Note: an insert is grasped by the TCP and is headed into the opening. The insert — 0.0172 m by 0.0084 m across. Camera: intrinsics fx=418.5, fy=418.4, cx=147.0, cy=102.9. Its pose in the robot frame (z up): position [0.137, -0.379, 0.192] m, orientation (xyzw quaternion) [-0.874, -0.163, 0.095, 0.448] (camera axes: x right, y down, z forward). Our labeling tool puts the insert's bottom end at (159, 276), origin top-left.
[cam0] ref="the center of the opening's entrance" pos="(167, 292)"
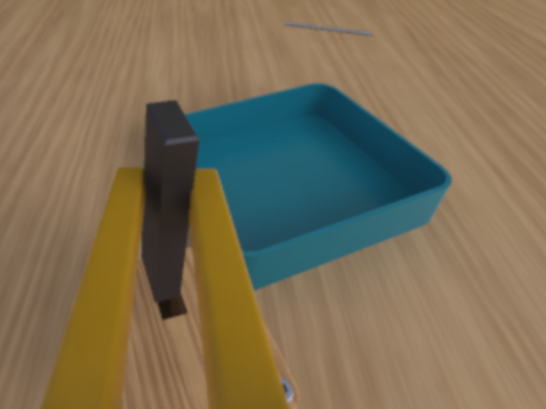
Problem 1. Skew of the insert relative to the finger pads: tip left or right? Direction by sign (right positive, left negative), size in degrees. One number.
-3
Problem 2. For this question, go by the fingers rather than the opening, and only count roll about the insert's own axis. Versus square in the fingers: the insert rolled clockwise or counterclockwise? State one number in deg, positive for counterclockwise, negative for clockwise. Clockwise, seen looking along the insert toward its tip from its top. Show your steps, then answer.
Across its tip, its midline runs from (149, 279) to (169, 274)
Square in the fingers, that would run from (149, 276) to (170, 277)
So it's rolled about 17° counterclockwise
Answer: 17
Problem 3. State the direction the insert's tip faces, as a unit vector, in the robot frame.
[-0.03, -0.05, -1.00]
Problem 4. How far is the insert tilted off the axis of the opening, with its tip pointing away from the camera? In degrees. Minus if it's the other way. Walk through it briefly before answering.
Tip at (159, 276)
50 mm back along its center line: (168, 162)
If it were straight, that would be at (158, 166)
The difference has a component of 5.0 px farther from the camera
At about 2.67 px/mm, that's 5.0 / 2.67 = 1.9 mm
Its top leans asin(1.9 / 50) = 2° that way, so its tip points closer to the camera
Answer: -2
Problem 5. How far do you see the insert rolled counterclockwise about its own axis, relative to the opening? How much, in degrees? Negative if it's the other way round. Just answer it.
0
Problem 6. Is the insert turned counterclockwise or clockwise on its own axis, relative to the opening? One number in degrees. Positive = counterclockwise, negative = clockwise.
0
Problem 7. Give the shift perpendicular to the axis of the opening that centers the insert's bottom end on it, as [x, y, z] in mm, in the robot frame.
[2.0, 2.4, 0.0]
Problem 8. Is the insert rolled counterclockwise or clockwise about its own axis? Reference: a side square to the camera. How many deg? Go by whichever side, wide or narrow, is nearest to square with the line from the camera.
20° counterclockwise
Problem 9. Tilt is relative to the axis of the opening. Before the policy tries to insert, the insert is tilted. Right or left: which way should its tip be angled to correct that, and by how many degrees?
Right, 3 degrees
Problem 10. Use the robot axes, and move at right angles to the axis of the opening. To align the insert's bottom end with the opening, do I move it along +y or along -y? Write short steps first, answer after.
Move right ≈ 2.7 mm, along [0.94, 0.34, 0.00]
Move farther from the camera ≈ 1.6 mm, along [-0.34, 0.94, 0.00]
y: 2.7 × 0.34 + 1.6 × 0.94 = 2.4 mm
Answer: +y
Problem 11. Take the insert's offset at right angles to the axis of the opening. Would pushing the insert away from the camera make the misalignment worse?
No
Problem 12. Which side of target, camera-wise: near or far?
Near.
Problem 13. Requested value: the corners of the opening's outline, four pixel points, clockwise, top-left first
(148, 273), (172, 267), (188, 313), (162, 320)
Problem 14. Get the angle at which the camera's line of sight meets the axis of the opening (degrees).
30
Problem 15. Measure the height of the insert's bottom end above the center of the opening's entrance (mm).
11.8
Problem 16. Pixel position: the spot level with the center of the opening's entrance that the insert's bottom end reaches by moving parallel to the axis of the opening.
(159, 296)
